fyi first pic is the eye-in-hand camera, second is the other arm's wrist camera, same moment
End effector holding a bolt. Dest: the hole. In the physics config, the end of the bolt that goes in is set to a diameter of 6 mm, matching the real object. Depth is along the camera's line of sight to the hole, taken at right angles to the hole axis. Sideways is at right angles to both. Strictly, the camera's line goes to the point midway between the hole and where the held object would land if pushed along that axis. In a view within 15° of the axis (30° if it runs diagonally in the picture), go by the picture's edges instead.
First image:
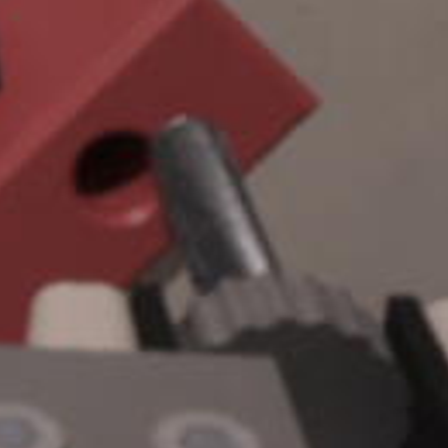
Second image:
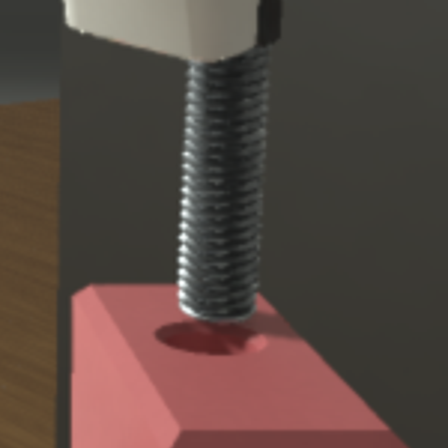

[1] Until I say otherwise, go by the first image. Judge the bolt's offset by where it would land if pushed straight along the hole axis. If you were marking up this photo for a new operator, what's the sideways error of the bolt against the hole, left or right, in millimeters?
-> Right, 5.4 mm

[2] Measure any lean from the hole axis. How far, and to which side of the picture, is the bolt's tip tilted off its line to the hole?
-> 11° to the right

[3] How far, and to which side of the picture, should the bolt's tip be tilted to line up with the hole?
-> 11° to the left

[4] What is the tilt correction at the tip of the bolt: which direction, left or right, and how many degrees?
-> Left, 11°
